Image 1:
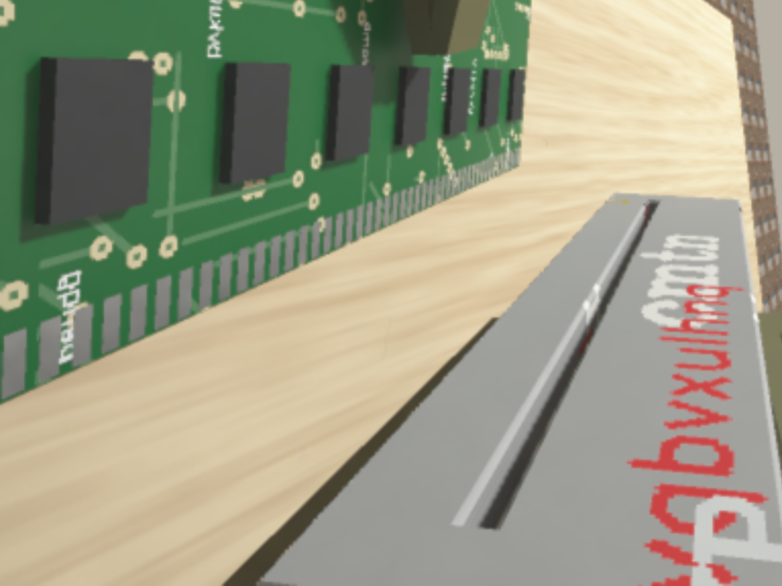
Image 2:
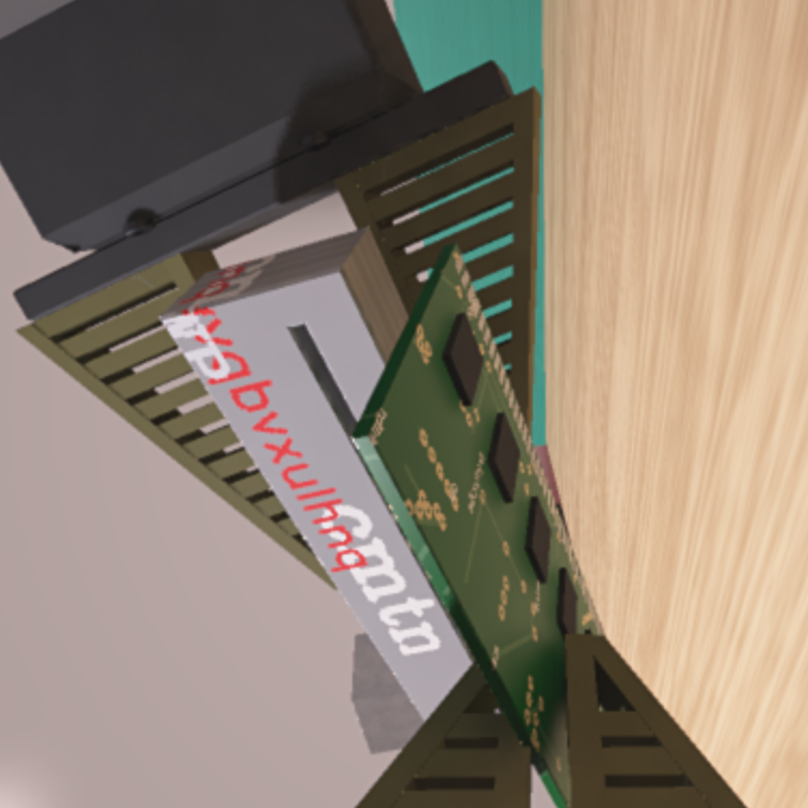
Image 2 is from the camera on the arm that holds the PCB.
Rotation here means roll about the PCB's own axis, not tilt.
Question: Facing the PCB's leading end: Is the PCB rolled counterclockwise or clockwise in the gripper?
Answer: Clockwise
